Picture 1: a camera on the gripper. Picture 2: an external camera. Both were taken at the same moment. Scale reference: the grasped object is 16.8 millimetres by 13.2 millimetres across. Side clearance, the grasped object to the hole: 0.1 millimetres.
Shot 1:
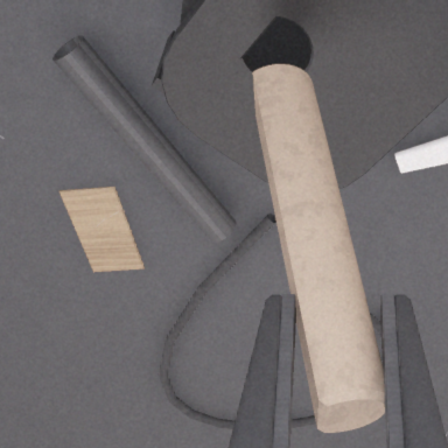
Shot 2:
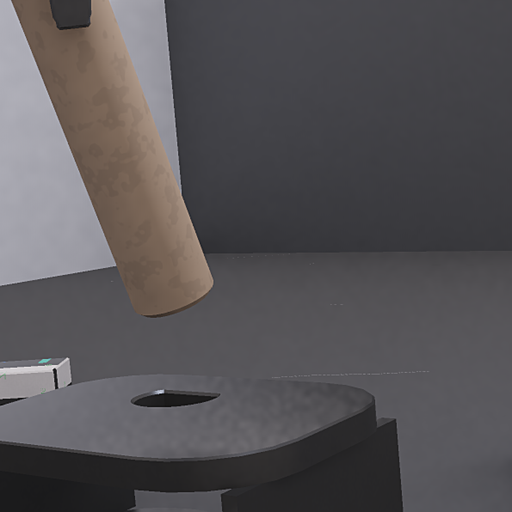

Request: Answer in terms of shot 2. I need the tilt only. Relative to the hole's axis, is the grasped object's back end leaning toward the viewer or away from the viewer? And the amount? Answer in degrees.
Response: toward, 13.3 degrees
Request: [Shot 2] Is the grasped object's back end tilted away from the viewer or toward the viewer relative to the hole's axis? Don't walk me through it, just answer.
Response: toward
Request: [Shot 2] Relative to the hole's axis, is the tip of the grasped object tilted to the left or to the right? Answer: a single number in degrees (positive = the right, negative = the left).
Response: 14.9
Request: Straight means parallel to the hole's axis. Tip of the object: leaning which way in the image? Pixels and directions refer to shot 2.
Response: Right
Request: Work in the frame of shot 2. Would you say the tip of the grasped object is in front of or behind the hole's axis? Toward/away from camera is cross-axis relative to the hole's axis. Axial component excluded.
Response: in front
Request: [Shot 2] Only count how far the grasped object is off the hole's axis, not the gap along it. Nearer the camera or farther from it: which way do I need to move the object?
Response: Farther from it.
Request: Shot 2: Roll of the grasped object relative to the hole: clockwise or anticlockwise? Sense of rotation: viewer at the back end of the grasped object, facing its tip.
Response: anticlockwise
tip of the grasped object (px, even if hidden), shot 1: (274, 88)
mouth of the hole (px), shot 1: (275, 51)
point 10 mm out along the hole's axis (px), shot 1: (272, 73)
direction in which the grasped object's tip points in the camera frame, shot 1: [-0.20, -0.85, 0.49]
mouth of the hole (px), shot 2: (175, 397)
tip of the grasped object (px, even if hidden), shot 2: (175, 300)
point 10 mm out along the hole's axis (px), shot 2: (170, 348)
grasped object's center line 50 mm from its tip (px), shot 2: (85, 65)
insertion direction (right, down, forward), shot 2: [0.09, 0.99, 0.08]
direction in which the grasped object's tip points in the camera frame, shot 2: [0.35, 0.89, 0.29]
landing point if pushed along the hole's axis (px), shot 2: (184, 397)
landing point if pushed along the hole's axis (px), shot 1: (281, 45)
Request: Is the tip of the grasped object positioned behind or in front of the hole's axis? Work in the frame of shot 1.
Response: in front
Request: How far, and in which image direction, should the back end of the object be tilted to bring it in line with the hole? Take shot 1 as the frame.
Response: 15.0° to the left
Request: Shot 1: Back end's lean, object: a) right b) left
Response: a
